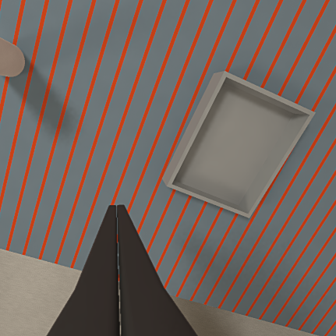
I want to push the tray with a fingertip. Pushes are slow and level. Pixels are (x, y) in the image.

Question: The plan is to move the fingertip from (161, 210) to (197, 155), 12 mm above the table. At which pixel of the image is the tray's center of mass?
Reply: (230, 147)

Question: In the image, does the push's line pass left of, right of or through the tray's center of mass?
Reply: Left of it

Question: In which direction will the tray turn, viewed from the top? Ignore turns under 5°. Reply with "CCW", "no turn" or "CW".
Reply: CW
